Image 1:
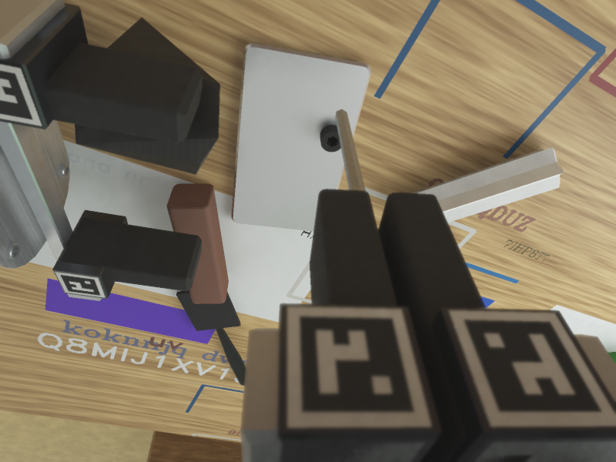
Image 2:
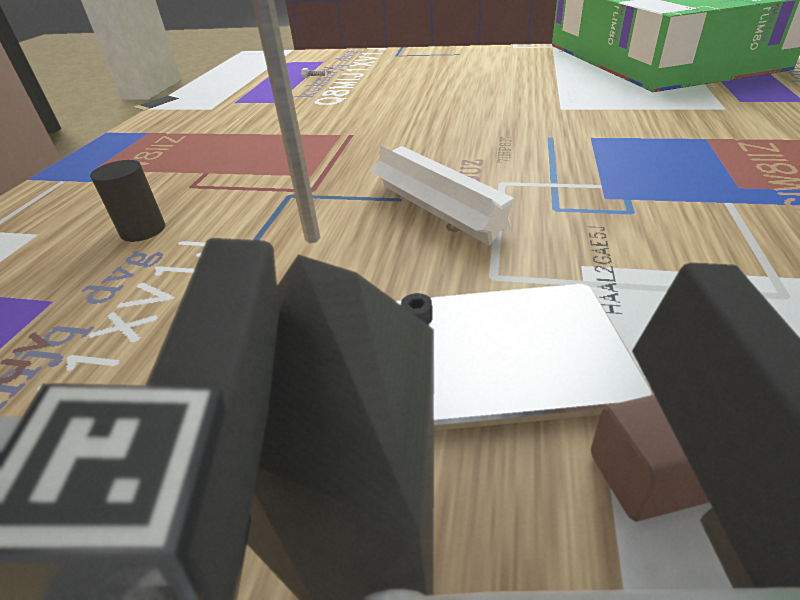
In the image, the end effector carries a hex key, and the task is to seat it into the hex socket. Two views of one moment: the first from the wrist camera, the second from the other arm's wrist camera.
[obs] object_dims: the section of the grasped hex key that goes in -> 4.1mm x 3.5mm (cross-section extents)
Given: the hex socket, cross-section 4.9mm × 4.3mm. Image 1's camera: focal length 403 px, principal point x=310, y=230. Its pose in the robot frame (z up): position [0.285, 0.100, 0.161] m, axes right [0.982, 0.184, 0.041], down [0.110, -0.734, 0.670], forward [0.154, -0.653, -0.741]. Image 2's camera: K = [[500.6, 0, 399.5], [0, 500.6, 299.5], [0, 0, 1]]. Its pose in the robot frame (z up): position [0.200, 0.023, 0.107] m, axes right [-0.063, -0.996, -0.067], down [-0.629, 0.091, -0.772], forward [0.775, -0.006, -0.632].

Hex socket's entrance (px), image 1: x=332, y=142
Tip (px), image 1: x=340, y=114
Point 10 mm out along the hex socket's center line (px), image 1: x=334, y=154
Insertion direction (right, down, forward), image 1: [-0.04, -0.67, 0.74]
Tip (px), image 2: x=312, y=239
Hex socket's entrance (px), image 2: x=416, y=303
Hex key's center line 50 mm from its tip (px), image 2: x=267, y=23
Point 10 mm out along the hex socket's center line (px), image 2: x=414, y=276
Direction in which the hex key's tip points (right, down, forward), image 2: [0.07, 0.77, 0.63]
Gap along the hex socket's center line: 29 mm
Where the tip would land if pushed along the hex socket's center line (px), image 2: x=330, y=322
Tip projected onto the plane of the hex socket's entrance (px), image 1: x=333, y=79
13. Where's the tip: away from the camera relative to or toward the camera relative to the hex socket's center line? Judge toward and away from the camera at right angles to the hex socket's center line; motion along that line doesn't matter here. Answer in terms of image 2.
Toward
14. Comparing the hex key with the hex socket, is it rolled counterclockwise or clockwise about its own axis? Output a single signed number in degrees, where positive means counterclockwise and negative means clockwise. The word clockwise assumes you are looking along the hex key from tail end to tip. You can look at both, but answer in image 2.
5.3
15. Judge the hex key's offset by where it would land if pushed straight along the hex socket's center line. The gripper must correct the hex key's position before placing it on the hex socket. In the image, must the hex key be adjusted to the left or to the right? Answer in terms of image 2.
To the right
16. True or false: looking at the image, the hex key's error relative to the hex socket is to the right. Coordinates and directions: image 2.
False
